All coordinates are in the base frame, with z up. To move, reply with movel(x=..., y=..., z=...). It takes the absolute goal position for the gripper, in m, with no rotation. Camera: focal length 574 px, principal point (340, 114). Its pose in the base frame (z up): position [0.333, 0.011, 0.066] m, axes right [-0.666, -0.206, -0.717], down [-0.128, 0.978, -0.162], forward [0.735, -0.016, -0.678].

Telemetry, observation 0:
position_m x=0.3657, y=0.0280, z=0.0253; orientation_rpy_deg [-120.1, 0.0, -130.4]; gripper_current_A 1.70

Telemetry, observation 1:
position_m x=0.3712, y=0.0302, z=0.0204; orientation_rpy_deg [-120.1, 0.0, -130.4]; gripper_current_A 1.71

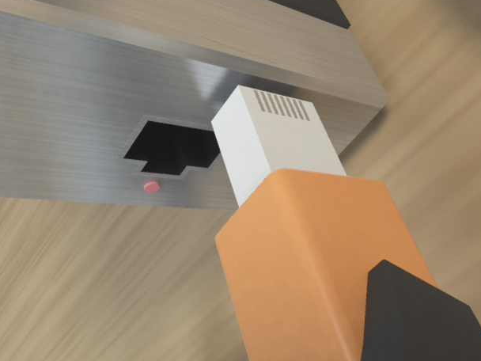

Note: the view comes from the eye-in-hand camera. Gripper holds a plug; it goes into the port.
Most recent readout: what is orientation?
[-120.1, 0.0, -130.4]

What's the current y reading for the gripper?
0.0302 m

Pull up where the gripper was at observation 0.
x=0.3657, y=0.0280, z=0.0253

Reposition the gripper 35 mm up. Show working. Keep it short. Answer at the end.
Now at x=0.3712, y=0.0302, z=0.0204
Move by x=0.0000, y=0.0000, z=0.0350
x: 0.3712 + 0.0000 = 0.3712
y: 0.0302 + 0.0000 = 0.0302
z: 0.0204 + 0.0350 = 0.0554
So: movel(x=0.3712, y=0.0302, z=0.0554)

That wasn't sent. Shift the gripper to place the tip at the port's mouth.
movel(x=0.3791, y=0.0369, z=0.0264)
